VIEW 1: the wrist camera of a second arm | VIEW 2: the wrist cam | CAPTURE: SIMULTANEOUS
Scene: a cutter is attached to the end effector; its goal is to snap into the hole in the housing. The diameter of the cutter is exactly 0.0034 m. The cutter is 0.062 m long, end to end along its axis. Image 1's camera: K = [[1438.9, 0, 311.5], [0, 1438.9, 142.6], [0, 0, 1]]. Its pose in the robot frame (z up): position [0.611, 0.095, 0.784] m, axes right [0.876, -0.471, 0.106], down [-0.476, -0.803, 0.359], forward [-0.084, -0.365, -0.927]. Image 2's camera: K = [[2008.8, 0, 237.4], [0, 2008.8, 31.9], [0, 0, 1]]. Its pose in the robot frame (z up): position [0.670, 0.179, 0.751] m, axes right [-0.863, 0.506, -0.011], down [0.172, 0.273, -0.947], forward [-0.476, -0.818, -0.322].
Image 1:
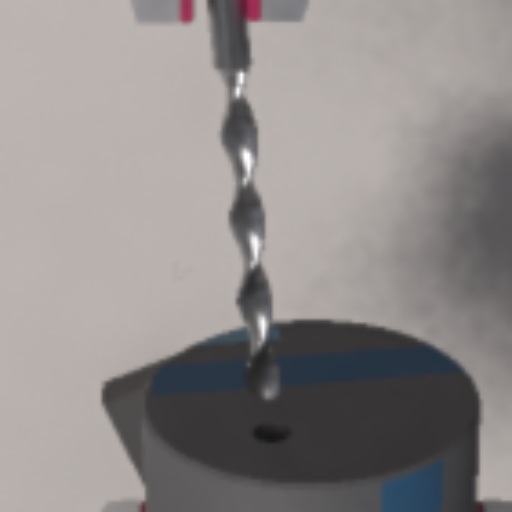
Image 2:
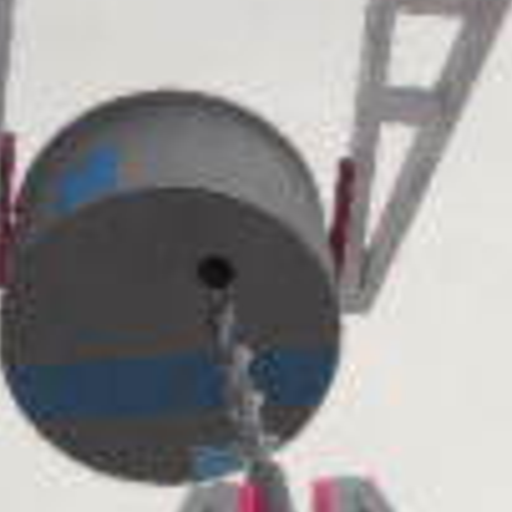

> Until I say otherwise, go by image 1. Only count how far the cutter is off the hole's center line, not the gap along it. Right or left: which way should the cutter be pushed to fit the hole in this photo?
It should be pushed to the right.
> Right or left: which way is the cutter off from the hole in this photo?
It's off to the left.
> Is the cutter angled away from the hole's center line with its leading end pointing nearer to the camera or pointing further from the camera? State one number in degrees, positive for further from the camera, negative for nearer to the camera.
5
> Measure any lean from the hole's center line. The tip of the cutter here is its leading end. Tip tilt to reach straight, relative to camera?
5° toward the camera.
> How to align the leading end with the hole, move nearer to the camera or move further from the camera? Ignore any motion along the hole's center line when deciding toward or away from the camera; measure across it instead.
Nearer
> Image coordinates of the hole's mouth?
(271, 432)
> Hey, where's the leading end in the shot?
(263, 391)
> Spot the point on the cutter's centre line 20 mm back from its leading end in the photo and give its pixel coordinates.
(245, 208)
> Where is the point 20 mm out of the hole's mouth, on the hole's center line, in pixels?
(268, 241)
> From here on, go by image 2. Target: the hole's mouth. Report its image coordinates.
(215, 272)
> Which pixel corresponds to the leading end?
(223, 308)
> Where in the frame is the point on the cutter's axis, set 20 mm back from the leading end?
(246, 400)
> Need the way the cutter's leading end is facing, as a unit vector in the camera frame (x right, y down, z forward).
[-0.11, -0.27, 0.96]
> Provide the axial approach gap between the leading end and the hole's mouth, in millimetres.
3 mm
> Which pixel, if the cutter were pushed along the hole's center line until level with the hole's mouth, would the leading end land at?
(222, 291)
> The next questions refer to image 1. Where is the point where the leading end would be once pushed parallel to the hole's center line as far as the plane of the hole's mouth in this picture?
(263, 421)
